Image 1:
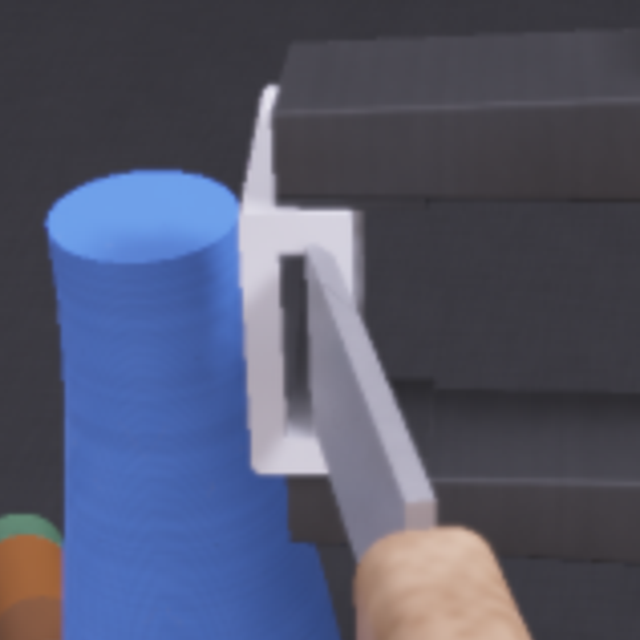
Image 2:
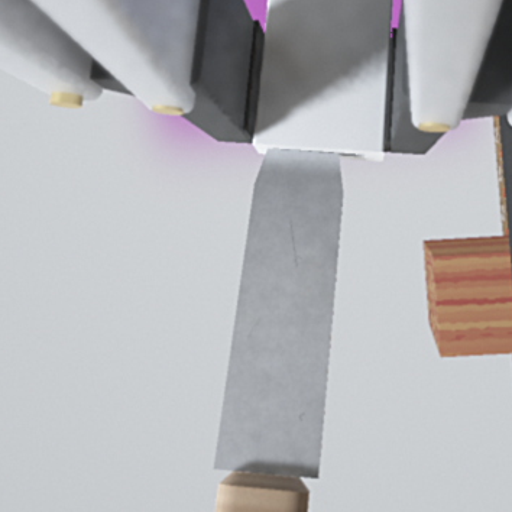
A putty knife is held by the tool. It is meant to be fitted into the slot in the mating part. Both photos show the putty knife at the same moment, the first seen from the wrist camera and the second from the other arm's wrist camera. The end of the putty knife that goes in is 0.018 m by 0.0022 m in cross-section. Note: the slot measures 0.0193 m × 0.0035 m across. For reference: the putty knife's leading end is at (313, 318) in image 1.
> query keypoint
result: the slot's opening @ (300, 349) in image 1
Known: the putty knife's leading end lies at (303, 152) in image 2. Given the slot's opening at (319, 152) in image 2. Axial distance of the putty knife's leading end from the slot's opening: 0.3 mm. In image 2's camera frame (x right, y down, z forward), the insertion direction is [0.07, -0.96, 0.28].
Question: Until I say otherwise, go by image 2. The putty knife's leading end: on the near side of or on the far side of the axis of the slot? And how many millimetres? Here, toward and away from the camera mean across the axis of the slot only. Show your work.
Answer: Image 2: tip at (303, 152), slot at (319, 152)
Image 1: tip at (313, 318), slot at (300, 349)
Let g be the gap along the axis, d the offset away from image 2's camera, and s the offset to the right in image 2
s ≈ -3.4 mm
In image 2 it looks 0.1 mm out along the axis: 0.98 g + 0.18 d = 0.1
In image 1 it looks 1.0 mm across the axis (right is positive): -1.0 d + 0.07 s = 1.0
Solving: g = 0.3 mm, d = -1.2 mm
Answer: 1.2 mm to the near side
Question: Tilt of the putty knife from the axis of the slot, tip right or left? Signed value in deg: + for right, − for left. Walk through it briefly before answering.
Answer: Tip at (303, 152)
50 mm back along its center line: (272, 417)
If it were straight, that would be at (280, 414)
The difference has a component of 6.7 px left
At about 5.51 px/mm, that's 6.7 / 5.51 = 1.2 mm
Its back end leans asin(1.2 / 50) = 1° that way, so its tip points right
Answer: 1
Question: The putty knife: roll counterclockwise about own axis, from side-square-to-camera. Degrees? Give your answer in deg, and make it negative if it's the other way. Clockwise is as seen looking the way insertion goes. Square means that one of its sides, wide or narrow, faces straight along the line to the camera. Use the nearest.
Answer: 5
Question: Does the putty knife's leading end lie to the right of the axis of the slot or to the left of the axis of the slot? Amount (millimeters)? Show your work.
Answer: Tip at (303, 152), slot at (319, 152)
Gap along the axis ≈ 0.3 mm
Pushed straight in, it lands at (303, 150)
Its miss has a component of 16.2 px left
Scale that way ≈ 4.84 px/mm
Offset = 16.2 / 4.84 = 3.3 mm
Answer: 3.3 mm left
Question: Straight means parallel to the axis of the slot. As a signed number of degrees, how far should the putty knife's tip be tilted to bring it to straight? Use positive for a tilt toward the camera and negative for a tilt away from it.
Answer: +10°
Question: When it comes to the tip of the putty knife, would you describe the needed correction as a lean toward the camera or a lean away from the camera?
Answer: Toward
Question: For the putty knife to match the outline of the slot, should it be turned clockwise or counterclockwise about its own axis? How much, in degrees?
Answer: 0°
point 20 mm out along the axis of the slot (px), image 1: (290, 437)
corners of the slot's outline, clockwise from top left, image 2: (272, 148), (365, 154), (365, 157), (274, 151)
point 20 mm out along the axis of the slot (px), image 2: (311, 251)
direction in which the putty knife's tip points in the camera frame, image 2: [0.08, -0.89, 0.44]
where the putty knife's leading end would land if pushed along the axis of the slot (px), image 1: (313, 317)
